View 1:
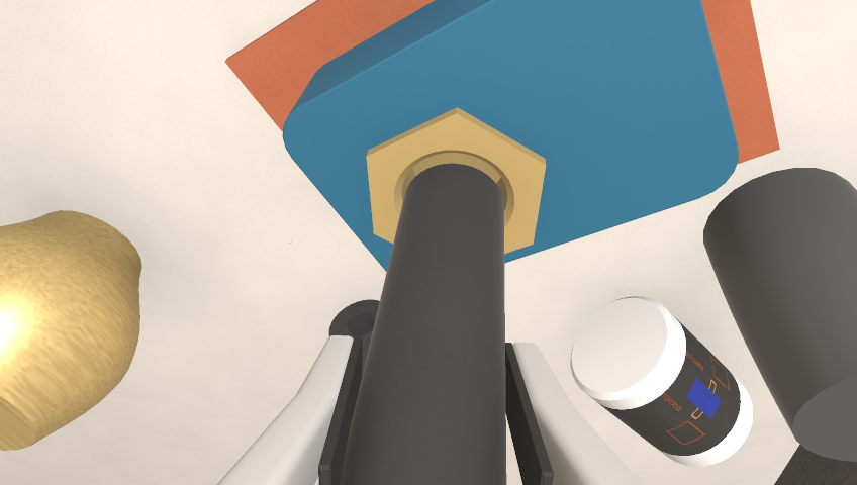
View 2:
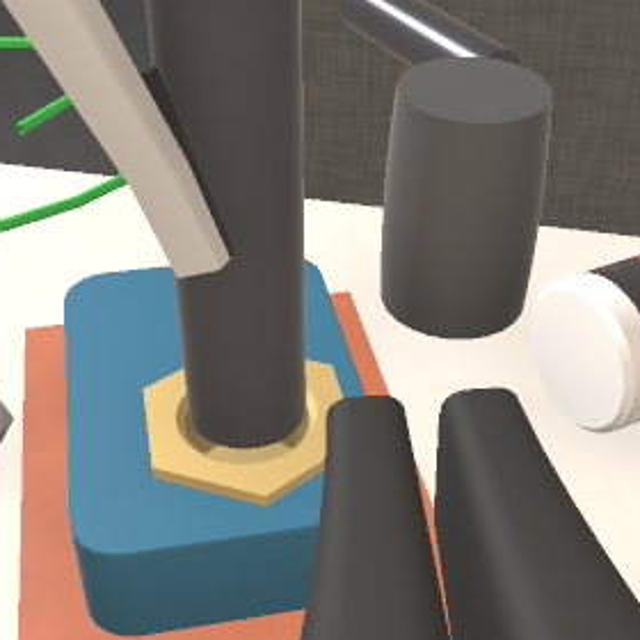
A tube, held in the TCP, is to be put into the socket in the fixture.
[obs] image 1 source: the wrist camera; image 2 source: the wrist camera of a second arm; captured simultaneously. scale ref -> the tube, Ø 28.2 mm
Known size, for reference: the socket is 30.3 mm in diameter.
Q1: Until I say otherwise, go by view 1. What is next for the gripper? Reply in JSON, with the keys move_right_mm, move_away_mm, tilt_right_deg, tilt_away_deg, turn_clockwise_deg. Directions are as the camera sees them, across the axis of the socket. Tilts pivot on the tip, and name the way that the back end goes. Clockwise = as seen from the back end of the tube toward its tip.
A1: {"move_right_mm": -0.1, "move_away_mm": -0.1, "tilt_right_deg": 0, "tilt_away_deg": 1, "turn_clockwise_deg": 0}

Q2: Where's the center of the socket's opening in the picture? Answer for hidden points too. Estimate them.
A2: [453, 202]

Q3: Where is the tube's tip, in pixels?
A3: [453, 206]

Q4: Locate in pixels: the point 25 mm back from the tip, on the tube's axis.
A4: [446, 266]

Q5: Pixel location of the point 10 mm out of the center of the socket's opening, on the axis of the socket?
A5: [451, 224]

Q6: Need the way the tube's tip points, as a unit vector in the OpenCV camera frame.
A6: [0.10, -0.64, 0.76]

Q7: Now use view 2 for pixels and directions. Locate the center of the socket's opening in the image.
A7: [247, 413]

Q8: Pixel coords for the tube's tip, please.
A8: [247, 408]

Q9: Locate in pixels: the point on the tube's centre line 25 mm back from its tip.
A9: [242, 325]

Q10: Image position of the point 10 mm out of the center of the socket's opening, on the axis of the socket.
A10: [245, 382]

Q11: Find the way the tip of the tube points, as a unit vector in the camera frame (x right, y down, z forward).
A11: [0.00, 0.78, 0.62]

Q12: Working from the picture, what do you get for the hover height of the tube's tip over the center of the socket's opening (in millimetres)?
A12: 1.7

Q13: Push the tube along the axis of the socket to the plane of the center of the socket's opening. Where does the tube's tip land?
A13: [247, 413]

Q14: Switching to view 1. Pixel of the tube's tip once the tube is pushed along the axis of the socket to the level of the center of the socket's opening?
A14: [454, 202]

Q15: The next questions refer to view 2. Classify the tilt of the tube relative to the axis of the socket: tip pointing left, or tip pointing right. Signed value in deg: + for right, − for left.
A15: 0
